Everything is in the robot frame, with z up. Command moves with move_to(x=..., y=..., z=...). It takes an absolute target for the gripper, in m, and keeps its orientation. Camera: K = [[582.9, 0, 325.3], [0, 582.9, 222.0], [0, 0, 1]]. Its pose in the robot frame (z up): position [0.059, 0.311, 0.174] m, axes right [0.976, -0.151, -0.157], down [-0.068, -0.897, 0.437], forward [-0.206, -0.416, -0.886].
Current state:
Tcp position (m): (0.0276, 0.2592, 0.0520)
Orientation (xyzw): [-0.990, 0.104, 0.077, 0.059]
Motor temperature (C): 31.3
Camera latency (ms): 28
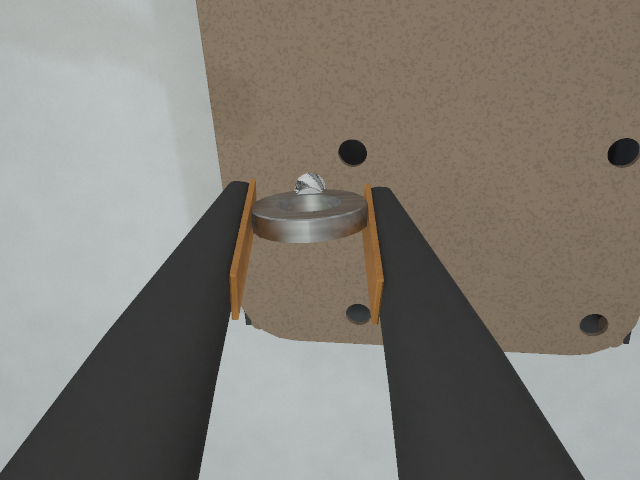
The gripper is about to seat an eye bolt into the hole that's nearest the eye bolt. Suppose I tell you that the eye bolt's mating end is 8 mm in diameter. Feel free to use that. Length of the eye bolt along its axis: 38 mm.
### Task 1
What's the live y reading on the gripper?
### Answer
0.2592 m
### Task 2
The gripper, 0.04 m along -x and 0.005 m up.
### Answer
move_to(x=-0.0124, y=0.2592, z=0.0570)
